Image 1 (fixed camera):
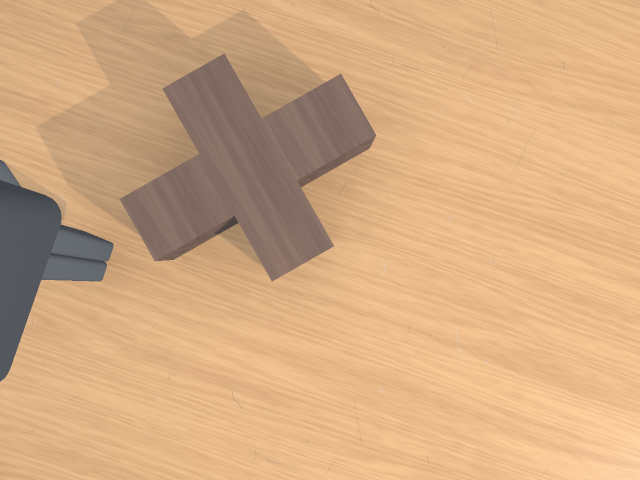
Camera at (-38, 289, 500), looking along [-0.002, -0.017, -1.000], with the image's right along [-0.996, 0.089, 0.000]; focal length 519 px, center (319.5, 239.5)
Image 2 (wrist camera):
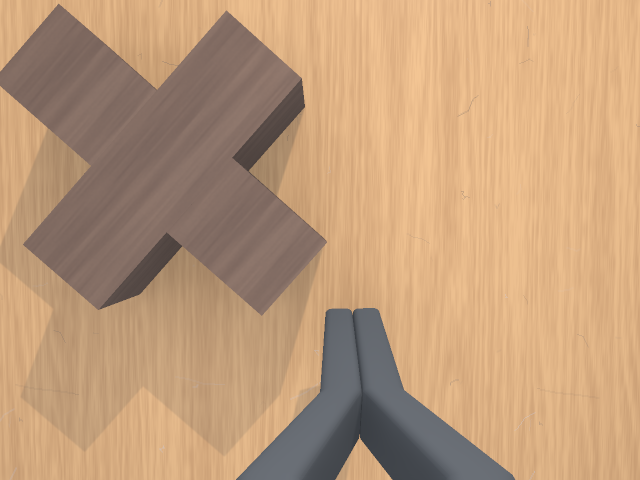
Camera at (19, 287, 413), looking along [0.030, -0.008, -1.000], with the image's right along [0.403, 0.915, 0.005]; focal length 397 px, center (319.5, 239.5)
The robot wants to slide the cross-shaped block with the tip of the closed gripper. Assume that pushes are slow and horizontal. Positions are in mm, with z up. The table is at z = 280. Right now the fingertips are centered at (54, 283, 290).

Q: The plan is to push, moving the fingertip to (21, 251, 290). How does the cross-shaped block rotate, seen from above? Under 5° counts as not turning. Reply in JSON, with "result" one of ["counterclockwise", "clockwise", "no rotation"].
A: {"result": "clockwise"}
